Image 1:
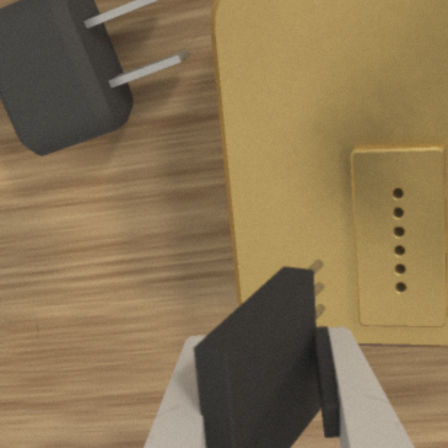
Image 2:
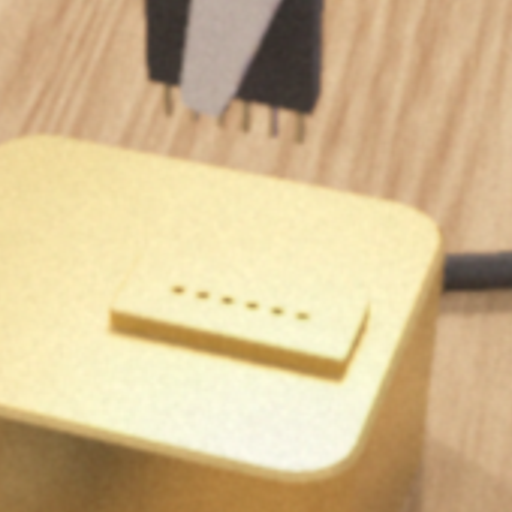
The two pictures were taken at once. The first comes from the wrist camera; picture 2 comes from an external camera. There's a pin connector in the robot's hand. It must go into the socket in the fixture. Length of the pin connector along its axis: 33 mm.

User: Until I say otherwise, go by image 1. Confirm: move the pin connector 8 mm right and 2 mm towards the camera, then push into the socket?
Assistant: No. Swing the pin connector's rear end 13° right and 5° towards the camera, pivoting on its tip. Then make that move, and push it straight in.
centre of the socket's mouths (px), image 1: (399, 241)
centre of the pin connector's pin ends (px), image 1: (321, 318)
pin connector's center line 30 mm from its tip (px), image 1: (228, 419)
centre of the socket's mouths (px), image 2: (240, 302)
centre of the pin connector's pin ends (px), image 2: (233, 127)
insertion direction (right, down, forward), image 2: [0.03, 0.87, 0.50]
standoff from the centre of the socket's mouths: 33 mm
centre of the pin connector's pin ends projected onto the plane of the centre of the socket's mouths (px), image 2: (220, 336)
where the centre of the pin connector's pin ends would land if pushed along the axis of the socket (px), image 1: (350, 240)
